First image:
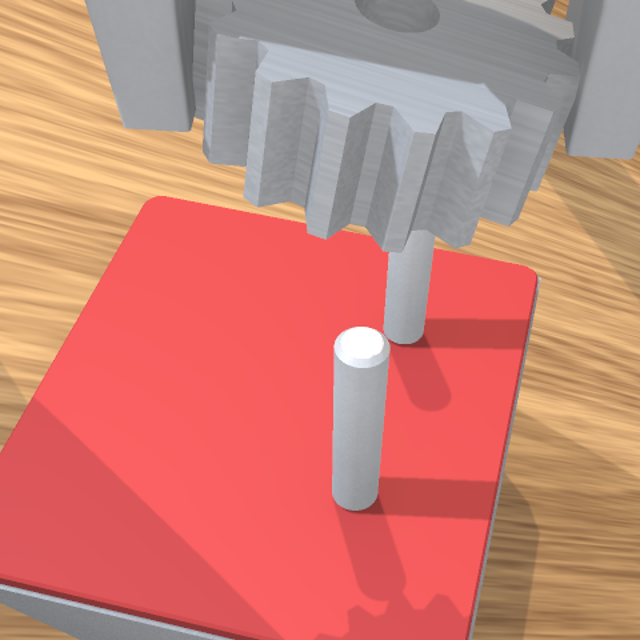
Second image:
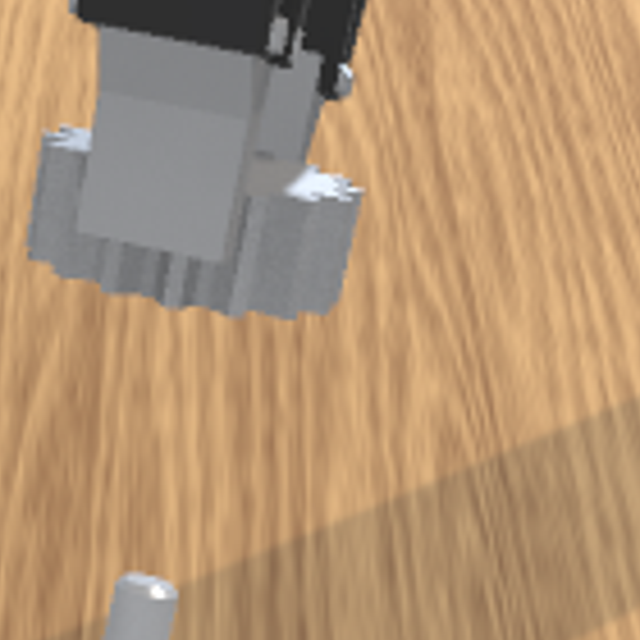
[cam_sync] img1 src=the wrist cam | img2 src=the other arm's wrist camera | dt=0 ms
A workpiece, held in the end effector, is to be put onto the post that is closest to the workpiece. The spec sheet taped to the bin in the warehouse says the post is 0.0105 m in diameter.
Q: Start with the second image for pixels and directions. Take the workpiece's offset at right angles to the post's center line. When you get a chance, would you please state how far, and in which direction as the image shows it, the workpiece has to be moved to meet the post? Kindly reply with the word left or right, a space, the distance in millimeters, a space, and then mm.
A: right 5.1 mm

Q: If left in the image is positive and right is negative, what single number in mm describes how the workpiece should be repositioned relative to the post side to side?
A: -5.1 mm

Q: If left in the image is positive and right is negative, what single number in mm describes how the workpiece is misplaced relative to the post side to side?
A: +5.1 mm

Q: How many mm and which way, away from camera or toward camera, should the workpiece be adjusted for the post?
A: 1.1 mm toward the camera.

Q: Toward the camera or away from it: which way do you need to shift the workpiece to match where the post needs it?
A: Toward

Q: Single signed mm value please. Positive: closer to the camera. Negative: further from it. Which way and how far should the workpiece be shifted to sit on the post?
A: 1.1

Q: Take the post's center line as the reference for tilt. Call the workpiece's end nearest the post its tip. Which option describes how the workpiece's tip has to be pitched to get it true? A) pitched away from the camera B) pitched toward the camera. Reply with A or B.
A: B

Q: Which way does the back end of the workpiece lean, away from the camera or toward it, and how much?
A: Toward the camera, 8 degrees.

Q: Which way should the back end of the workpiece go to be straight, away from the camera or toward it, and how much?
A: Away from the camera, 8 degrees.
